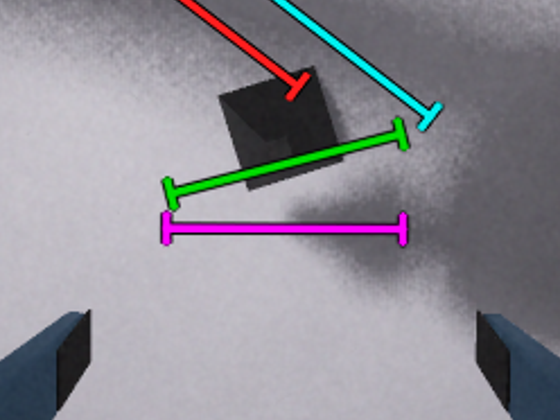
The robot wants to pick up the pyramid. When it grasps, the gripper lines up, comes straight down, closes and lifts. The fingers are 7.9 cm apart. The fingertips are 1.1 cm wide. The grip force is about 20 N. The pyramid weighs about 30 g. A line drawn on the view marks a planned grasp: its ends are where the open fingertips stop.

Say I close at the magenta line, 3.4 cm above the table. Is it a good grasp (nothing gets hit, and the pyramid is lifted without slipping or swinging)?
No
